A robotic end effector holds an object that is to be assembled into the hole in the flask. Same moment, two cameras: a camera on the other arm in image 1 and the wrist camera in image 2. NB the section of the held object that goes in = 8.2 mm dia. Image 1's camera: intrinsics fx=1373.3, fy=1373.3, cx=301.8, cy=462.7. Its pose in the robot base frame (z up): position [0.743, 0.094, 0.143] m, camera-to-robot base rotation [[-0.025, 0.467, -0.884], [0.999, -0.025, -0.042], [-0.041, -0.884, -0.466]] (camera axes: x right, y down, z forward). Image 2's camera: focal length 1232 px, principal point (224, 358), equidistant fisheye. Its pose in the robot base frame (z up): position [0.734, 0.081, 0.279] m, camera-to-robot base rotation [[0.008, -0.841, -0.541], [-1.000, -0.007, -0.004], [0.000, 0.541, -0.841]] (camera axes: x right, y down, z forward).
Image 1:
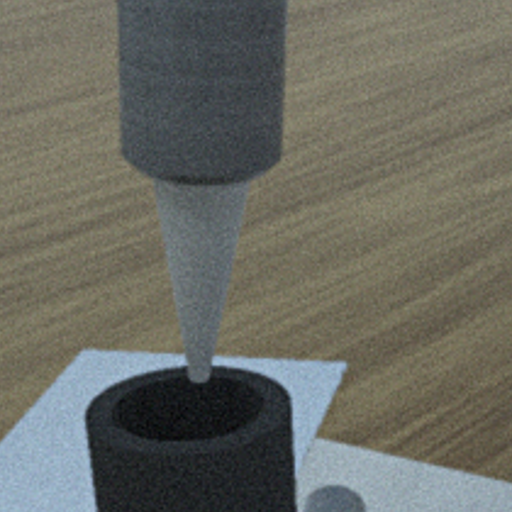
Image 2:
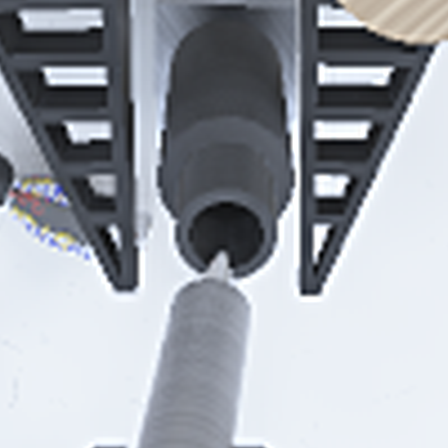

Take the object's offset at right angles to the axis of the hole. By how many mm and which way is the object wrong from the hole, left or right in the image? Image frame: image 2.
0.7 mm left
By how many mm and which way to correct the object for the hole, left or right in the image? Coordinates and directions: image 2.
0.7 mm right
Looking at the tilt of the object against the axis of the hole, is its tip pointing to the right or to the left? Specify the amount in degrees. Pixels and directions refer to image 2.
5° right
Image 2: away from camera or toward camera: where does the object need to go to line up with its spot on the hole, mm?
toward camera, 3.3 mm
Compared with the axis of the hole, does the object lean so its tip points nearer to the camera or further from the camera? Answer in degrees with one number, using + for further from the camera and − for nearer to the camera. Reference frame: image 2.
+1
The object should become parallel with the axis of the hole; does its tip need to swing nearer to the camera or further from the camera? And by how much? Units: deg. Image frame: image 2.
1° nearer
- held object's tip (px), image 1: (199, 378)
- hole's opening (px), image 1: (188, 407)
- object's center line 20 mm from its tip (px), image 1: (201, 147)
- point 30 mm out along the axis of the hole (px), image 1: (155, 39)
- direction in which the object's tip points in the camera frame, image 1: [-0.04, 0.88, 0.48]
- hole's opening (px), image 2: (226, 236)
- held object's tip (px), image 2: (222, 256)
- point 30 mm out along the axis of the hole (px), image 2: (226, 328)
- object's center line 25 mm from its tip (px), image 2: (207, 331)
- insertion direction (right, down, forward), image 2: [0.00, -0.54, 0.84]
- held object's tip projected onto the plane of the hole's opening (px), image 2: (222, 253)
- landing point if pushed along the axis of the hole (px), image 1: (200, 390)
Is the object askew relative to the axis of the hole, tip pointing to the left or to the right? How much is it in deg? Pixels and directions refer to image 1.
5° left
